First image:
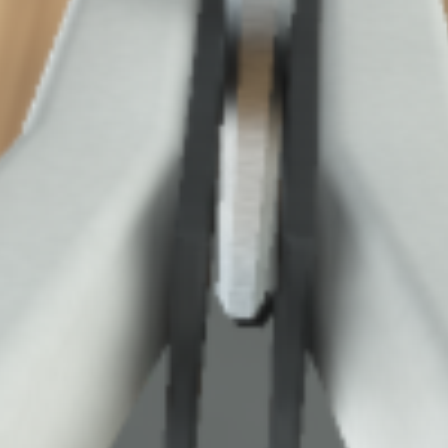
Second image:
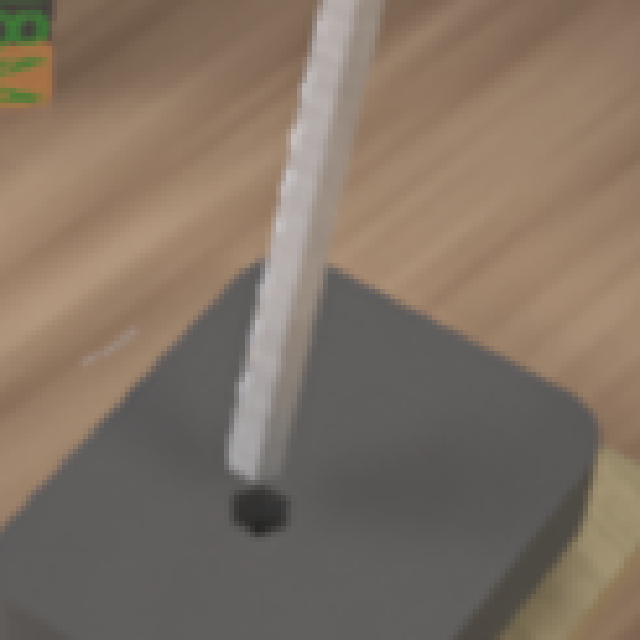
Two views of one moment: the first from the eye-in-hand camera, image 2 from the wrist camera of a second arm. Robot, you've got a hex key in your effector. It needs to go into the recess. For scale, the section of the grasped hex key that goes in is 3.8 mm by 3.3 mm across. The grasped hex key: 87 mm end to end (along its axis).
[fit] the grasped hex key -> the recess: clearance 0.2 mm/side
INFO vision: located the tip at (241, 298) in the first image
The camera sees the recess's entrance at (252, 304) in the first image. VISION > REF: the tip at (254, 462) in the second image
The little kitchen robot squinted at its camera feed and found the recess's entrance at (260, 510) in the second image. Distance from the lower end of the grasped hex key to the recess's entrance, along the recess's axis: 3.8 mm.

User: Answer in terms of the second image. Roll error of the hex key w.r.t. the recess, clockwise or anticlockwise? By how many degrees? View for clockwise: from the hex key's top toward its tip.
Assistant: 0°
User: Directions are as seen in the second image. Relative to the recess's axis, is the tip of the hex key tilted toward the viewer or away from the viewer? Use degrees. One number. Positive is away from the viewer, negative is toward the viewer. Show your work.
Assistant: Tip at (254, 462)
30 mm back along its center line: (335, 84)
If it were straight, that would be at (287, 136)
The difference has a component of 62.6 px away from the viewer
At about 12.26 px/mm, that's 62.6 / 12.26 = 5.1 mm
Its top leans asin(5.1 / 30) = 10° that way, so its tip points toward the viewer
So: -10
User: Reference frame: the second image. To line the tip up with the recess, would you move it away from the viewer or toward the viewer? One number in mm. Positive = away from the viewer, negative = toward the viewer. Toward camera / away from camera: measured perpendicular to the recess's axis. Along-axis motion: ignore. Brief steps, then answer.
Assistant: Tip at (254, 462), recess at (260, 510)
Gap along the axis ≈ 3.8 mm
Pushed straight in, it lands at (250, 500)
Its miss has a component of 8.9 px away from the viewer
Scale that way ≈ 12.34 px/mm
Offset = 8.9 / 12.34 = 0.7 mm
So: -0.7
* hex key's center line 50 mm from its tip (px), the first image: (253, 105)
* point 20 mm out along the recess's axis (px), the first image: (257, 291)
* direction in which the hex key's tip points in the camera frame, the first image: [-0.06, 0.38, 0.92]
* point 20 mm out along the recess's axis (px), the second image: (282, 304)
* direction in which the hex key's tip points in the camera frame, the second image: [-0.17, 0.80, 0.57]
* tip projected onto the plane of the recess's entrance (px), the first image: (240, 300)
